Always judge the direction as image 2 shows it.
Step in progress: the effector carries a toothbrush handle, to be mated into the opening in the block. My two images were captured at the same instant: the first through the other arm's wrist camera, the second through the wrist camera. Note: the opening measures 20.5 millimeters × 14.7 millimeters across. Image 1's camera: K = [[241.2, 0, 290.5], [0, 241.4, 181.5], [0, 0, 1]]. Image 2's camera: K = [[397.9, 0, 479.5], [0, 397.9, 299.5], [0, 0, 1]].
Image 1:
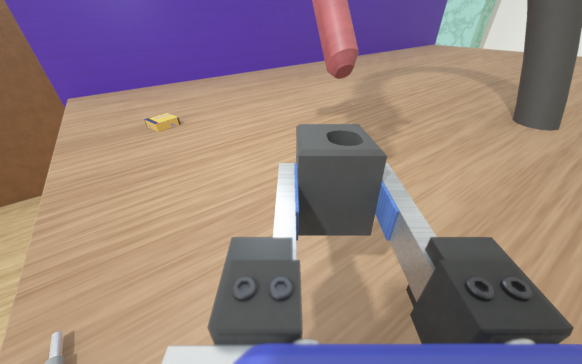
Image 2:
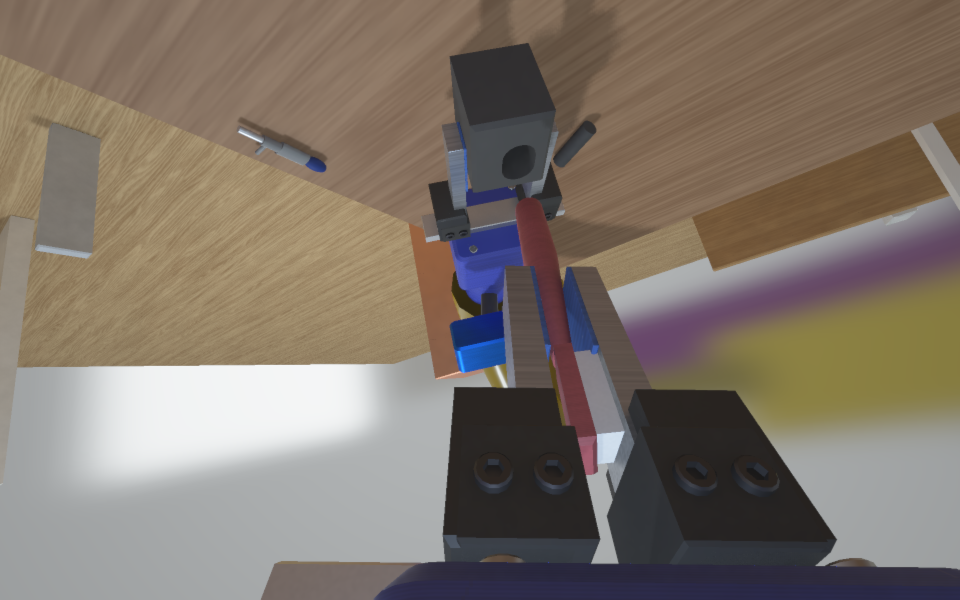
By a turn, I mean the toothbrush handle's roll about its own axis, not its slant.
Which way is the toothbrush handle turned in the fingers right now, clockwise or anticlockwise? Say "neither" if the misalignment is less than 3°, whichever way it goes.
anticlockwise
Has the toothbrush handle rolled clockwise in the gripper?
no
